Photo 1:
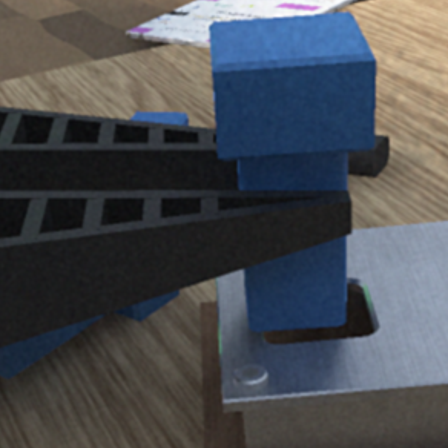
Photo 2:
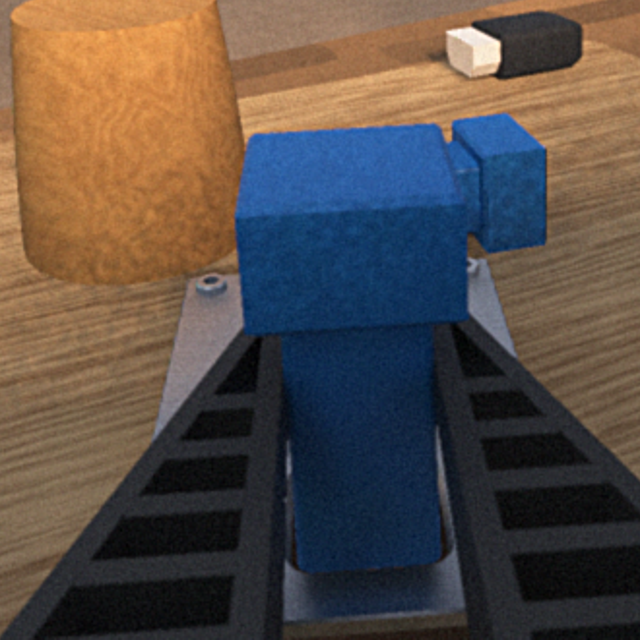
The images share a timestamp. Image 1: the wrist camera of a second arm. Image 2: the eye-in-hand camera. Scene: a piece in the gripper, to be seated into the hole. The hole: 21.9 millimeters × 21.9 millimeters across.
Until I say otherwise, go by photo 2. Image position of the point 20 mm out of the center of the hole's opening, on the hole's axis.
(360, 391)

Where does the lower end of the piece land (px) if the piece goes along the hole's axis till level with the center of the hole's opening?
(367, 530)

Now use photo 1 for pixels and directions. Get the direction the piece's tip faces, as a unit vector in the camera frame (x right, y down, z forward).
[0.07, 0.84, 0.54]

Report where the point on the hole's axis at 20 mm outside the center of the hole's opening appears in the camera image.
(311, 221)

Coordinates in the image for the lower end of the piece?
(293, 305)

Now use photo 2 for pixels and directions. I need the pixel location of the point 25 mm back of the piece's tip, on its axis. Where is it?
(358, 366)

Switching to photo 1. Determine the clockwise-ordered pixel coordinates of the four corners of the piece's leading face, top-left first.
(246, 286), (332, 280), (344, 326), (251, 332)

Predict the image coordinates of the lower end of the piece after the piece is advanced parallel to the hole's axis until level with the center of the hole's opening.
(294, 311)

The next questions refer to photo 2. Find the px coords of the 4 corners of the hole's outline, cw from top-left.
(292, 465), (434, 455), (451, 559), (289, 571)

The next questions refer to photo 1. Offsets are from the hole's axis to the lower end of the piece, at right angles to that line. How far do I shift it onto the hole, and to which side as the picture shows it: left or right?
4 mm to the right

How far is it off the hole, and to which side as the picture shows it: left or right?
4 mm to the left

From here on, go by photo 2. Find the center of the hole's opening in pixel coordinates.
(367, 509)

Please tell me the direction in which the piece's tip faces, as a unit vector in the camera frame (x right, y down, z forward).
[0.05, 0.96, 0.27]

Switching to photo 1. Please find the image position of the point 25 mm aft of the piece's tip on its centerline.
(290, 192)

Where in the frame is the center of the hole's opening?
(315, 309)

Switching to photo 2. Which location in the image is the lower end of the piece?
(367, 522)

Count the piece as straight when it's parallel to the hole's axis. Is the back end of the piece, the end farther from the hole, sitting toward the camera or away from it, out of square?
Away from it

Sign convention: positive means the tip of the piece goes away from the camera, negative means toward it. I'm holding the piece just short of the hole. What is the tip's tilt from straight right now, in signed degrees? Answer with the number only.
-1.5
